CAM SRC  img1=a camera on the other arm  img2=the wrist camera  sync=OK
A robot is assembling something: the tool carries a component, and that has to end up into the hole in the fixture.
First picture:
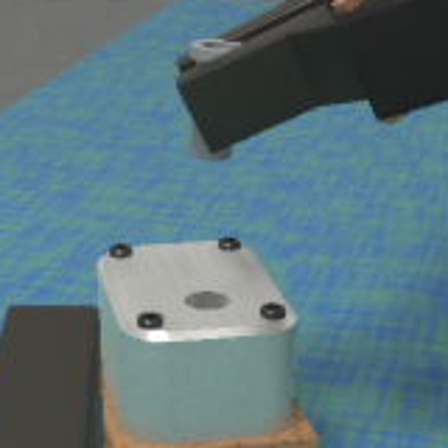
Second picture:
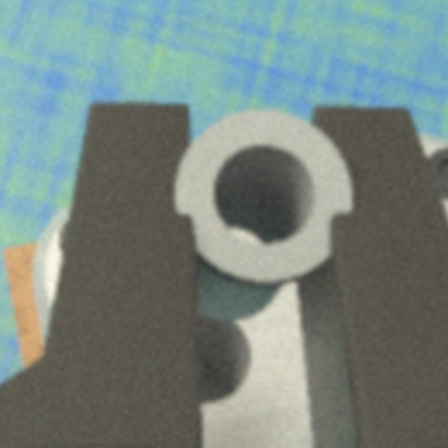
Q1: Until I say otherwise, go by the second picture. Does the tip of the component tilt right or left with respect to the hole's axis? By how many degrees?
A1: 0°

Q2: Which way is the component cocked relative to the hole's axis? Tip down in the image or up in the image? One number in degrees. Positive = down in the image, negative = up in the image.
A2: -3

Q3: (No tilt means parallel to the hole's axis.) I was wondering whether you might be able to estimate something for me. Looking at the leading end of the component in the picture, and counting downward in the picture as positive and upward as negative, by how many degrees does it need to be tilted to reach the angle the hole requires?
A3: +3°
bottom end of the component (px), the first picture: (210, 154)
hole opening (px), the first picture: (207, 300)
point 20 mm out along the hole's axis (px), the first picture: (209, 202)
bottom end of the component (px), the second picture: (230, 269)
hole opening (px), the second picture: (203, 356)
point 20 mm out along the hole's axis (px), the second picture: (221, 301)
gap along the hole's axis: 29 mm
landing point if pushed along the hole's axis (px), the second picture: (202, 356)
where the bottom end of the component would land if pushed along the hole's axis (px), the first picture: (207, 300)
